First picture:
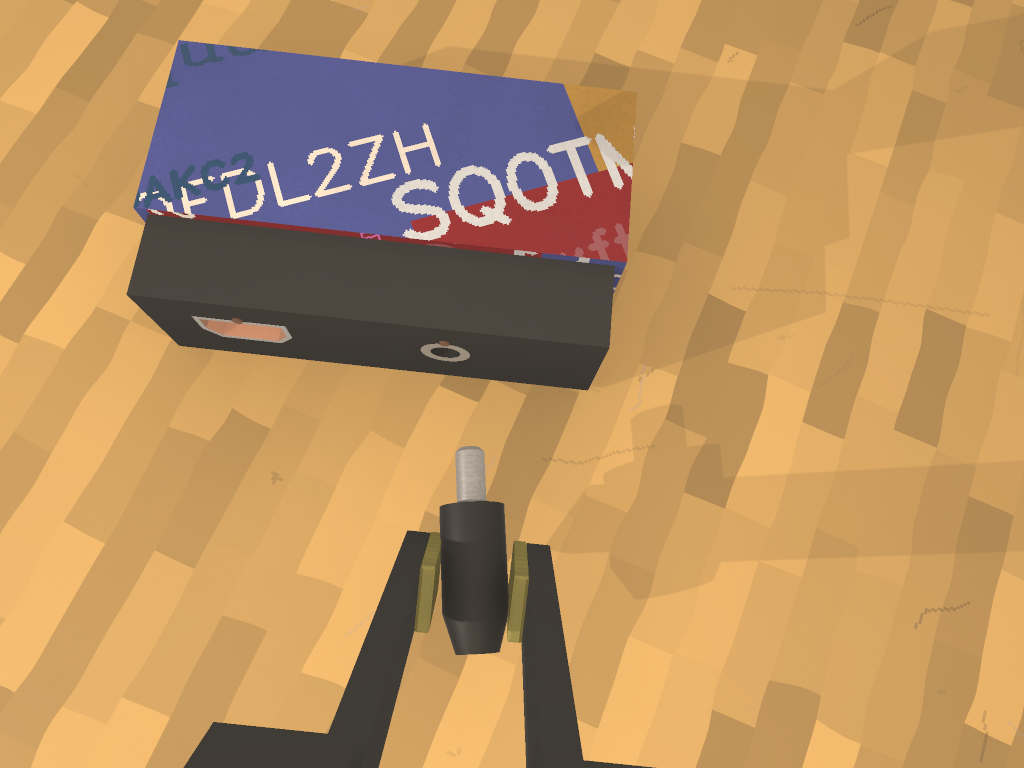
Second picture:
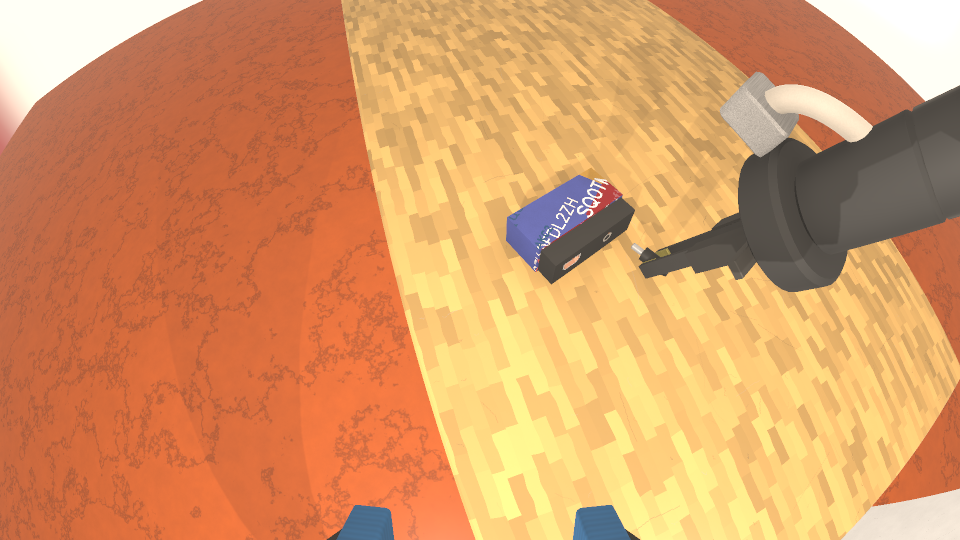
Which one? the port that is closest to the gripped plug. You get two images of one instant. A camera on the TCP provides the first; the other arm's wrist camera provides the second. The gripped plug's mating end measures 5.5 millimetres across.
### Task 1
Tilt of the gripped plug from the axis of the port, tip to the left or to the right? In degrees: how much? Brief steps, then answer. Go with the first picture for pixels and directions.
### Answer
Tip at x=469, y=448
30 mm back along its center line: x=475, y=612
If it were straight, that would be at x=450, y=611
The difference has a component of 25.2 px to the right
At about 5.58 px/mm, that's 25.2 / 5.58 = 4.5 mm
Its tail end leans asin(4.5 / 30) = 9° that way, so its tip points to the left
Answer: 9° left
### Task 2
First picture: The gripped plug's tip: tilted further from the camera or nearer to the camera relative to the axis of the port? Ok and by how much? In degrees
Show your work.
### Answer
If it were straight, the gripped plug would be seen about 78° from end-on
It's seen about 78° from end-on
Its tail end leans 78 - 78 = 0°
Answer: 0°
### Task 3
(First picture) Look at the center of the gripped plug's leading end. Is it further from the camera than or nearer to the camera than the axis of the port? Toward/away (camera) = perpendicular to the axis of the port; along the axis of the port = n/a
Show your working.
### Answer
The first picture: tip at x=469, y=448, port at x=445, y=352
The second picture: tip at x=632, y=245, port at x=607, y=237
Let g be the gap along the axis, d the offset away from the first picture's camera, and s the offset to the right in the first picture
s ≈ 7.0 mm
In the first picture it looks 17.4 mm out along the axis: 0.94 g + 0.33 d - 0.01 s = 17.4
In the second picture it looks -9.6 mm across the axis (down is positive): 0.62 d - 0.79 s = -9.6
Solving: g = 20.9 mm, d = -6.6 mm
Answer: nearer
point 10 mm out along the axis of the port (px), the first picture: x=439, y=399
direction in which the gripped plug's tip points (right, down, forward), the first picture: [-0.05, -0.96, 0.28]
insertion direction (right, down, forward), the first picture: [0.10, -0.95, 0.29]
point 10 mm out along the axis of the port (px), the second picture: x=615, y=245
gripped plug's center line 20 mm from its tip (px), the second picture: x=651, y=259
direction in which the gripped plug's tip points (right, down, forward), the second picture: [-0.70, -0.60, 0.39]
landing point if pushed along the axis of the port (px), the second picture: x=614, y=228
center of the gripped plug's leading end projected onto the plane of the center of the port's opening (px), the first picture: x=481, y=346
